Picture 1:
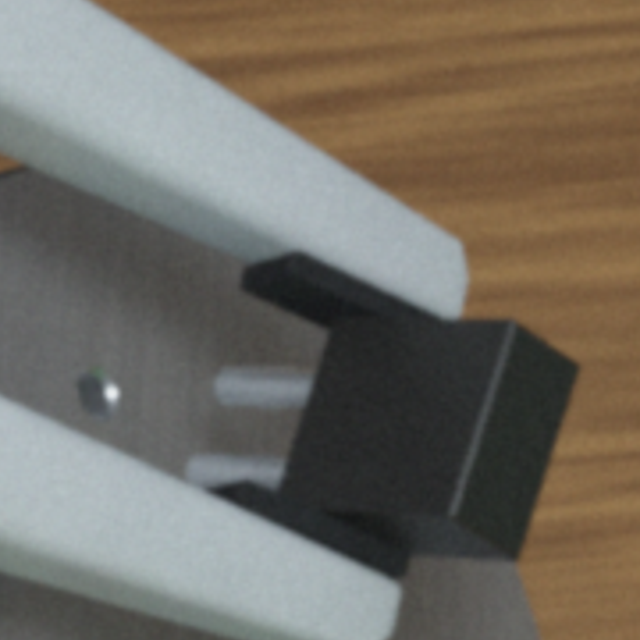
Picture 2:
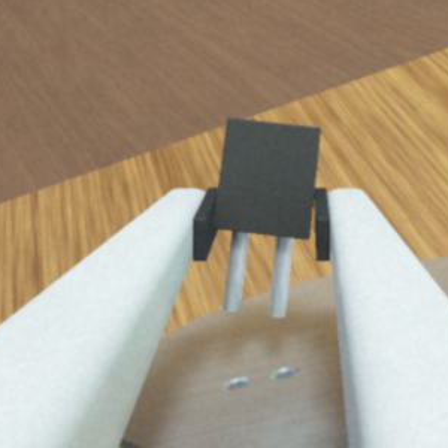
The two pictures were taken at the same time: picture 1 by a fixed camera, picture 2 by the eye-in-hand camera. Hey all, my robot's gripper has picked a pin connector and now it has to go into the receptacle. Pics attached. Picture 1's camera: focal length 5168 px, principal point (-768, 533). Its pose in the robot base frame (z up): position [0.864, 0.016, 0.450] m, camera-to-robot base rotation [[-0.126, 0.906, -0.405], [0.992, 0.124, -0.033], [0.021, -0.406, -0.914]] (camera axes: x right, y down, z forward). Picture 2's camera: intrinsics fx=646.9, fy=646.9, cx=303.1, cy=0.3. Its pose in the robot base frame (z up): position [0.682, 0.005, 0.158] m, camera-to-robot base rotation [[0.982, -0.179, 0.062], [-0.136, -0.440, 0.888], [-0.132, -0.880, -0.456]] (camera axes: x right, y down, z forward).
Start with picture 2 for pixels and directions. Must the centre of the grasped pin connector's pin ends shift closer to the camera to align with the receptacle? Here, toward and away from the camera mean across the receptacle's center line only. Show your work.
Picture 2: tip at (253, 312), receptacle at (261, 378)
Picture 1: tip at (213, 430), receptacle at (94, 436)
Let g be the gap along the axis, d the offset away from picture 2's camera, and s the offset to the right in picture 2
s ≈ 0.5 mm
In picture 2 it looks 10.1 mm out along the axis: 0.95 g + 0.3 d = 10.1
In picture 1 it looks 2.7 mm across the axis (down is positive): 0.47 d + 0.88 s = 2.7
Solving: g = 9.1 mm, d = 4.8 mm
=> Yes
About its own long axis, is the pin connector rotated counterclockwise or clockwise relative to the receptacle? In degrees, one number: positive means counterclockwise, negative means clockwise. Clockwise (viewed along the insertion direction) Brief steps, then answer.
Across its tip, its midline runs from (222, 308) to (284, 316)
Matched to the receptacle, that would run from (222, 308) to (284, 315)
So it's rolled about 2° clockwise
=> -2
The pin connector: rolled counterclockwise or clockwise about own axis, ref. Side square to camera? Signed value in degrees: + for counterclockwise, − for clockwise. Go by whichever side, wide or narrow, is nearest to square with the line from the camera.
-4
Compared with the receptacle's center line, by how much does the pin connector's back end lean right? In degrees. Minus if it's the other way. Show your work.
Tip at (253, 312)
30 mm back along its center line: (273, 138)
If it were straight, that would be at (225, 140)
The difference has a component of 48.1 px right
At about 5.45 px/mm, that's 48.1 / 5.45 = 8.8 mm
Its back end leans asin(8.8 / 30) = 17° that way, so its tip points left
=> 17
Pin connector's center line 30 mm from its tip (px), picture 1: (491, 439)
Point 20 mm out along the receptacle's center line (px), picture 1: (279, 374)
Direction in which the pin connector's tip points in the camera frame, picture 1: [-0.58, -0.04, 0.81]
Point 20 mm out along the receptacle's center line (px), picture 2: (240, 252)
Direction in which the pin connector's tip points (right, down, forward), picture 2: [-0.11, 0.97, -0.22]
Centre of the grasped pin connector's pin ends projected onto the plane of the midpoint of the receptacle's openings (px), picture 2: (262, 368)
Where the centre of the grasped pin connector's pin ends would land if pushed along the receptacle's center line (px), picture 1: (130, 457)
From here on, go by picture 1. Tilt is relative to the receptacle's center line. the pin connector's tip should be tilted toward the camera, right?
yes
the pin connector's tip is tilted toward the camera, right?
no
